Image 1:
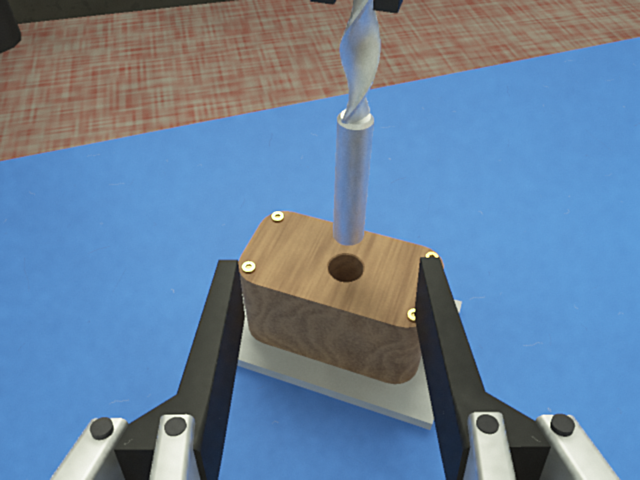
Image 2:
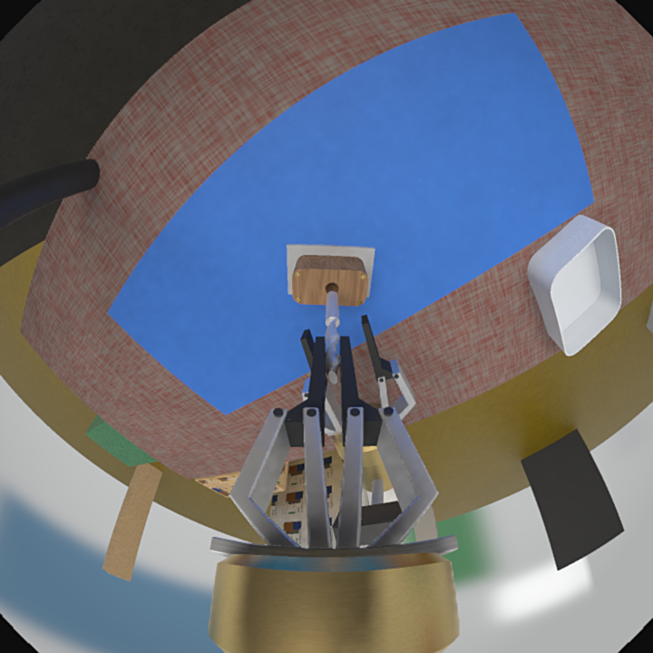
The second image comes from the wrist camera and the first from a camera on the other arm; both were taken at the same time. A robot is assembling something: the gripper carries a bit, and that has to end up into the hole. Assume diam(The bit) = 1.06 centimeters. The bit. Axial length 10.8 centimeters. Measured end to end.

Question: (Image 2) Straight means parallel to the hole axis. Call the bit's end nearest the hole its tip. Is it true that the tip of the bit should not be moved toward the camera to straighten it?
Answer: No

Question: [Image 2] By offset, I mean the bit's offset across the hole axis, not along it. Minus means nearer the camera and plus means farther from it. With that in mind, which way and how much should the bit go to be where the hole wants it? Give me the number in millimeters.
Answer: +0.7 mm

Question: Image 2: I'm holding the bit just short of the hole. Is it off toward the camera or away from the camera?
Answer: It's off toward the camera.
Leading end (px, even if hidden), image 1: (348, 236)
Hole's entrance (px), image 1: (345, 267)
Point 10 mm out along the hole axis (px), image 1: (346, 249)
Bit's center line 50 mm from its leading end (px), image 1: (356, 111)
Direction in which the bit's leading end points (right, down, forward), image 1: [-0.01, 0.70, 0.72]
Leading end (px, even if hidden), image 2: (332, 295)
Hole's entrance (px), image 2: (332, 288)
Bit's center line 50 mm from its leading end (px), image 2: (332, 324)
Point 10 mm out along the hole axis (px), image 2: (332, 293)
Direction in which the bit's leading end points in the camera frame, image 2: [0.01, -0.53, 0.85]
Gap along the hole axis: 16.0 mm
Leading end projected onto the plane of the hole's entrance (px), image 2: (332, 288)
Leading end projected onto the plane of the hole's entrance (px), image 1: (346, 266)

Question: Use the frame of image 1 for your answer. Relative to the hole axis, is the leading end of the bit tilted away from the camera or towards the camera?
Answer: Towards

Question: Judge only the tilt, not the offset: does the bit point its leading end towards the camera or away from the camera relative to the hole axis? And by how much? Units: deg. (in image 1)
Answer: Towards, 2°
